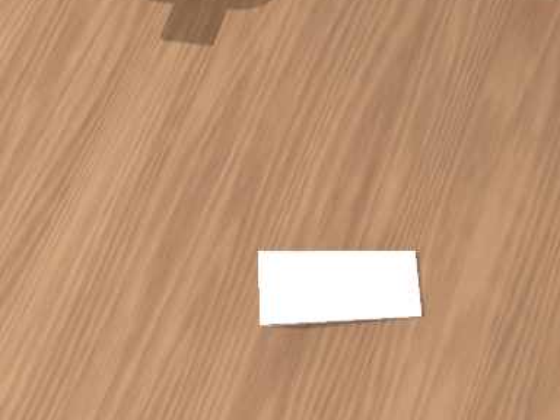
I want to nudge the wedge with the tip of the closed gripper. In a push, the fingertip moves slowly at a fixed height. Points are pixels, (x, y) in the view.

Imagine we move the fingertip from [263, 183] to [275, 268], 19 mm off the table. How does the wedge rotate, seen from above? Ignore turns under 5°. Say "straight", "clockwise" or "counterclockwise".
counterclockwise
